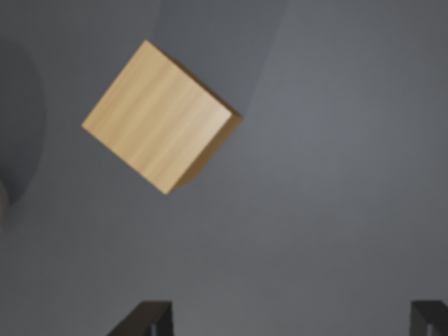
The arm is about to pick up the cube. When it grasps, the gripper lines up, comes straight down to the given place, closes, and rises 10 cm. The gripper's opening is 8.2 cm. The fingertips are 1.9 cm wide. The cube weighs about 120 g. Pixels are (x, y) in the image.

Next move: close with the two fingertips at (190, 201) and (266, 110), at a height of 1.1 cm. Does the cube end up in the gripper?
No.
